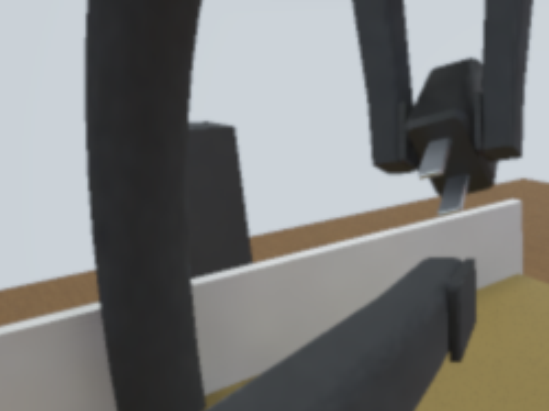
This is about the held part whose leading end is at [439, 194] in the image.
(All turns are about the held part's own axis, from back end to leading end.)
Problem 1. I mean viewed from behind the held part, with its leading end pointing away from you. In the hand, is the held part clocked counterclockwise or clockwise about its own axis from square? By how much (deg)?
5° clockwise
